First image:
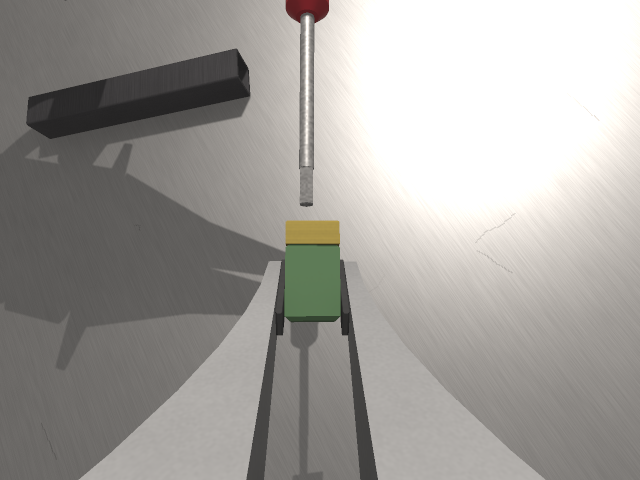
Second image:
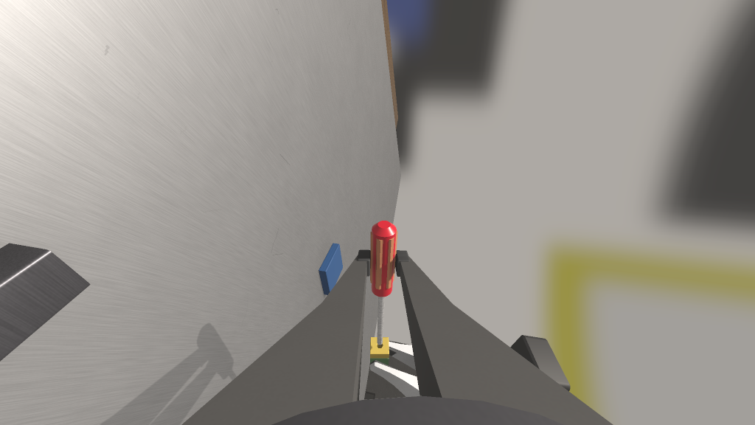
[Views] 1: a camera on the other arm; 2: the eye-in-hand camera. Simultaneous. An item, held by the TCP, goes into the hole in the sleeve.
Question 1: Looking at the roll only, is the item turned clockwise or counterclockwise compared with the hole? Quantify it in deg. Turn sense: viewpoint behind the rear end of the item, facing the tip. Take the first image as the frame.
Can't tell exactly from this view: somewhere between 15° clockwise and 16° counterclockwise. I'd look again from closer, or from another side.
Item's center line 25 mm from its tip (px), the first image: (306, 116)
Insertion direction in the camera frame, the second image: [-0.02, 0.82, 0.57]
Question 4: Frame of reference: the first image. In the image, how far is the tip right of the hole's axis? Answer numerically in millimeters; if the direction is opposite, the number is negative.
-2
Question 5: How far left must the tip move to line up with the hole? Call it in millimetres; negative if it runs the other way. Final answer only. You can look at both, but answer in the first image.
-2
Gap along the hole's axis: 6 mm
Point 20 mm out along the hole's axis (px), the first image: (312, 154)
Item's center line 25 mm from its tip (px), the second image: (380, 322)
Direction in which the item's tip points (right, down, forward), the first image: [0.00, 0.98, -0.21]
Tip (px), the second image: (379, 342)
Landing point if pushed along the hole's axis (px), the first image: (306, 226)
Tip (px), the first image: (306, 205)
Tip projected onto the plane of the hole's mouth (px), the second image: (379, 347)
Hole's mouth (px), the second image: (379, 345)
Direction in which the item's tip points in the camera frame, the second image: [-0.02, 0.82, 0.57]
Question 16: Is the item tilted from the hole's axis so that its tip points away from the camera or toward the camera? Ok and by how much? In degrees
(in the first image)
0°
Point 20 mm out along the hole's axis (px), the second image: (380, 329)
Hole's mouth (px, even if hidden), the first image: (312, 226)
